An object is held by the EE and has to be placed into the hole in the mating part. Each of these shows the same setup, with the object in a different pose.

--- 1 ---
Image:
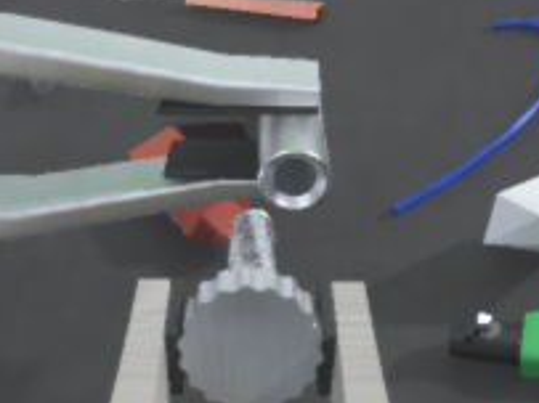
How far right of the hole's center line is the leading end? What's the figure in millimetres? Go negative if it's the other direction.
-10.3
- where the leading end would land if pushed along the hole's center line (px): (252, 208)
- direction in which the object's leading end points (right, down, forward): [0.03, -0.32, 0.95]

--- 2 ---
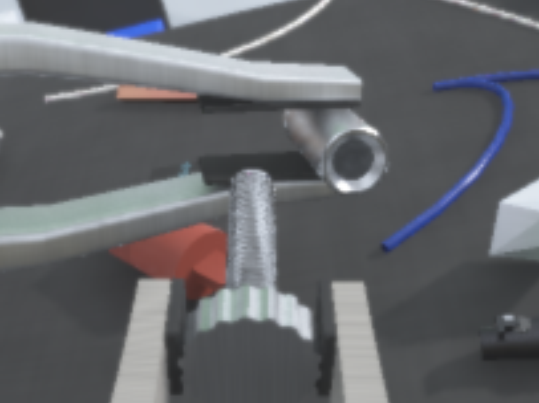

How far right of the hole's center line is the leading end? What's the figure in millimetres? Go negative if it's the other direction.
-25.9
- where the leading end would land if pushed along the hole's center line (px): (247, 179)
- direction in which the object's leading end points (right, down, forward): [0.03, -0.55, 0.84]
